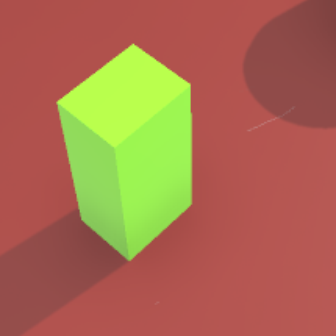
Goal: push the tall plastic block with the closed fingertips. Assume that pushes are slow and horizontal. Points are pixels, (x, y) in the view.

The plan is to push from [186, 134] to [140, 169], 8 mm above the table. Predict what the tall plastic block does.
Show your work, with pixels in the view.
In the view, it goes mostly left.
The center of mass is at [131, 158]. Projected to the push's height, it's at [135, 203].
The push's line passes above the center of mass.
Pushing left, above the center of mass, turns it counterclockwise.
Answer: It slides, and turns counterclockwise by about 15° (seen from above).
